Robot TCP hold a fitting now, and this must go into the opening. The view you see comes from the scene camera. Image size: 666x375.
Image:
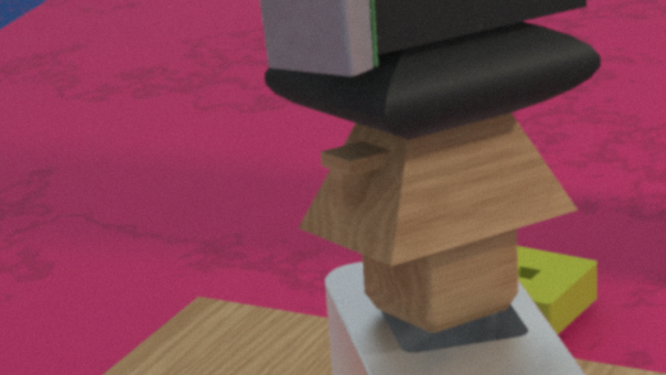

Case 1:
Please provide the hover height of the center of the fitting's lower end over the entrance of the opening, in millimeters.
1 mm
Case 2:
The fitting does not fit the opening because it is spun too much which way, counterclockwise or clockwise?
counterclockwise
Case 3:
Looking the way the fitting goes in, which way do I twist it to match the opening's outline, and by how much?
Clockwise, 23.6°
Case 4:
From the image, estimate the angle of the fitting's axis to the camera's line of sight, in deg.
68.8°
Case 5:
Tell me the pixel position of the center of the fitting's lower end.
[441, 307]
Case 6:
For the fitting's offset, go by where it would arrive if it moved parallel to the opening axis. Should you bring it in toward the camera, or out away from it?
In toward the camera
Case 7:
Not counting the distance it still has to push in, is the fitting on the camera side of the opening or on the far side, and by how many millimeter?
On the far side, 2 mm.
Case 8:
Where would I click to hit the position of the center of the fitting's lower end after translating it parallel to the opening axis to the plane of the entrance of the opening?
[441, 313]
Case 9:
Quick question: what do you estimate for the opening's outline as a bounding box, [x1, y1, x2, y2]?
[375, 281, 532, 354]
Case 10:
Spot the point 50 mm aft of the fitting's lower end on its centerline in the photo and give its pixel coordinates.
[431, 85]
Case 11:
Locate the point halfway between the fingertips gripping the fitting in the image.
[423, 26]
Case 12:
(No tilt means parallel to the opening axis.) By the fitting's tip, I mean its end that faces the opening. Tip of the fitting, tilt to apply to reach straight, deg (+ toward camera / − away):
-5.0°
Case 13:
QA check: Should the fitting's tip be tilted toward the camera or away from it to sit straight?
The tip should be tilted 5.0° away from the camera.
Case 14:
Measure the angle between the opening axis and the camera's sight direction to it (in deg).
63.5°
